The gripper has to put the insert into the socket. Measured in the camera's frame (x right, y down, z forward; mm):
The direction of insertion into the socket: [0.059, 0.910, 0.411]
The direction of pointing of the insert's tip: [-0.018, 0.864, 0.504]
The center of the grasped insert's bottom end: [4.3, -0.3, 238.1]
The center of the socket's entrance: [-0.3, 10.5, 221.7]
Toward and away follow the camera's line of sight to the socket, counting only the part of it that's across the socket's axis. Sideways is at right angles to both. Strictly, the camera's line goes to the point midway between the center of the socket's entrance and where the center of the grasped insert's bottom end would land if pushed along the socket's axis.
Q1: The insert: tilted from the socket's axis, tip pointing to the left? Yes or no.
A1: yes

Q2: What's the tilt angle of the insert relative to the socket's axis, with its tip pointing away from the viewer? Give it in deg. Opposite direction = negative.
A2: 6

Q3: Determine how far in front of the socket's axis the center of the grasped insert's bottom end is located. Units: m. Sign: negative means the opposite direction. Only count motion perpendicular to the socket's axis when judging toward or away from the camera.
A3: -0.019

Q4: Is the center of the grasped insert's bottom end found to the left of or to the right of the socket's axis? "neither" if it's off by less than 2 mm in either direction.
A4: right
